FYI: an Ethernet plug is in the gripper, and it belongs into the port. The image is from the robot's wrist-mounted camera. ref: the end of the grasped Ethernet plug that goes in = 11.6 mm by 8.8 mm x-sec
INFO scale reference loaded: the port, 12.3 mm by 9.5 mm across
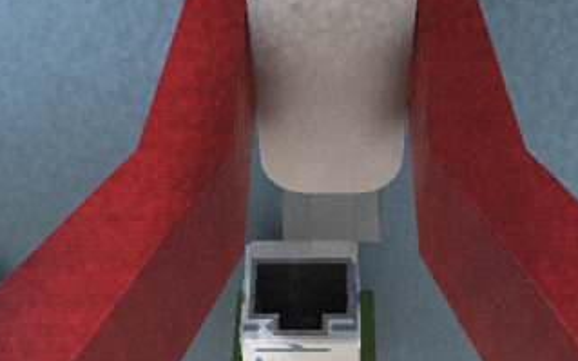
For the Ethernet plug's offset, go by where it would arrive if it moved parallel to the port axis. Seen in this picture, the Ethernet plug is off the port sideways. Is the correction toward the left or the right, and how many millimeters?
Toward the left, 4.1 mm
